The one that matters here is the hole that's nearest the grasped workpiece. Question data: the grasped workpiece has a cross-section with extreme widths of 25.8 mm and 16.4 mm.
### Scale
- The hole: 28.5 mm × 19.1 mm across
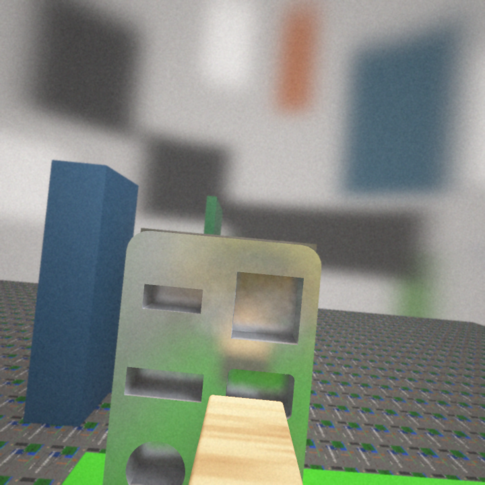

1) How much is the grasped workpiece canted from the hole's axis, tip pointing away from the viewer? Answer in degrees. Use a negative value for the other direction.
0
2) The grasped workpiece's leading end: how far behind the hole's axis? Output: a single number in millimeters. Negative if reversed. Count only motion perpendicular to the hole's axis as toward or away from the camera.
-1.8
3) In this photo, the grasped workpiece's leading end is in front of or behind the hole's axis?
In front
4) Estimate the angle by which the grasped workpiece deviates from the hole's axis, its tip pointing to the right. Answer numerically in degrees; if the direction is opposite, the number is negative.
0
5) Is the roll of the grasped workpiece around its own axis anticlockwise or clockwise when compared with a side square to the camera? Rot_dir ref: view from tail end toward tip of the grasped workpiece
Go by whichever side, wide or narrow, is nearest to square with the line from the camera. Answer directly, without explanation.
Clockwise
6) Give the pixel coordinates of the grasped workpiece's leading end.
(244, 421)
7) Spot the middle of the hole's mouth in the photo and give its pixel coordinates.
(259, 394)
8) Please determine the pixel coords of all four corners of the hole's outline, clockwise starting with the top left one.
(228, 368), (295, 374), (291, 420), (223, 413)
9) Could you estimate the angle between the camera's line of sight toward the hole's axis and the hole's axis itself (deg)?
30 degrees
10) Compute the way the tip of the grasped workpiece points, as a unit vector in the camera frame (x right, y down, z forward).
[0.01, 0.02, 1.00]
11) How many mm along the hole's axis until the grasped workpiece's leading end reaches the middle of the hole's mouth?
19.0 mm
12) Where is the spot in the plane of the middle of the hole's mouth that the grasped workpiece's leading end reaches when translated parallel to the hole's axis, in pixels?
(244, 390)
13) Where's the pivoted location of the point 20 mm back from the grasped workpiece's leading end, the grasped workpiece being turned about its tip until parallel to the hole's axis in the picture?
(243, 473)
